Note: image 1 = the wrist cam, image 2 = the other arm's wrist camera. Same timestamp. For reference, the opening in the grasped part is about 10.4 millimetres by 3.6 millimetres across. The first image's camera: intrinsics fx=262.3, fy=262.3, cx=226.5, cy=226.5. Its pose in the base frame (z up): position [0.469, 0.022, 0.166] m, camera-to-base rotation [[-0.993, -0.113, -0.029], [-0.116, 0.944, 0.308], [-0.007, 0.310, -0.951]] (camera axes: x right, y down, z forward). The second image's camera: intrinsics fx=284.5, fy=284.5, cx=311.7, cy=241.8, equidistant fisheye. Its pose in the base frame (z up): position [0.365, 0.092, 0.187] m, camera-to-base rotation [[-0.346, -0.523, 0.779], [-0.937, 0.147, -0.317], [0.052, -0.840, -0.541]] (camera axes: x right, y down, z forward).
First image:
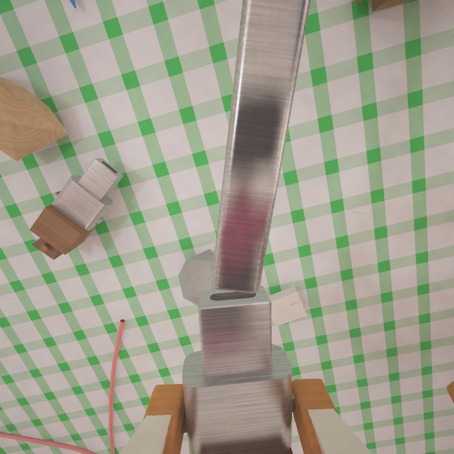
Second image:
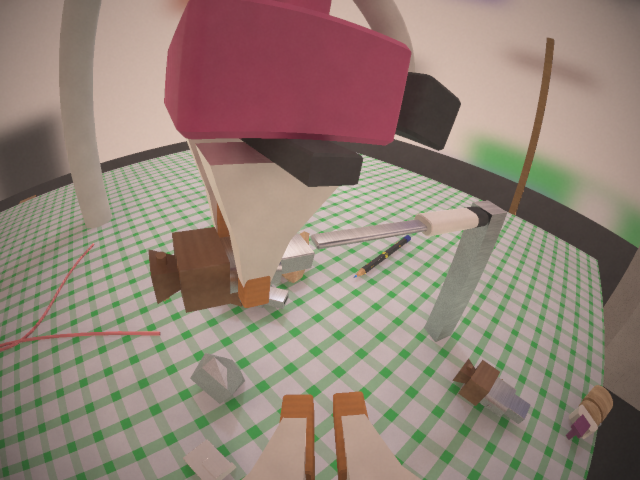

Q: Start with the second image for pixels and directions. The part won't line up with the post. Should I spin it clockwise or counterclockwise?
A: Spin it 5° counterclockwise.
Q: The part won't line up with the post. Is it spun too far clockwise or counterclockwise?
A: It's spun 5° too far clockwise.
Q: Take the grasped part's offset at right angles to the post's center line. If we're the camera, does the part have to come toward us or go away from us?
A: toward us
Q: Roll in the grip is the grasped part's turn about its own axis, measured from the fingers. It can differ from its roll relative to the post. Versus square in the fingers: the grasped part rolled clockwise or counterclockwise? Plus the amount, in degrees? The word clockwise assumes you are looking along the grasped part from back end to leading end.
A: clockwise, 5 degrees
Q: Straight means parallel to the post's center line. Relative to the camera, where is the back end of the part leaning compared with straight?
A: Toward the camera
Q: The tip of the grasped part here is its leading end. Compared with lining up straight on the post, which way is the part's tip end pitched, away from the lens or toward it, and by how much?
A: Away from the lens, 11°
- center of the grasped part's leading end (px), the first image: [233, 295]
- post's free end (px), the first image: [234, 289]
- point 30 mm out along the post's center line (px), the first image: [219, 397]
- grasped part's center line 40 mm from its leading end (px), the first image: [239, 439]
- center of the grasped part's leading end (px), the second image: [305, 250]
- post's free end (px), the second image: [313, 242]
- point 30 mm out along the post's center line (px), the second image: [246, 252]
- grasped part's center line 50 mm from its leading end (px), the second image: [192, 269]
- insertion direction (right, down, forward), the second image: [0.94, -0.15, 0.32]
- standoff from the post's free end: 3.8 mm
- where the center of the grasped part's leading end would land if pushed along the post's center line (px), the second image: [313, 249]
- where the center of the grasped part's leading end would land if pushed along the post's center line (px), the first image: [235, 280]
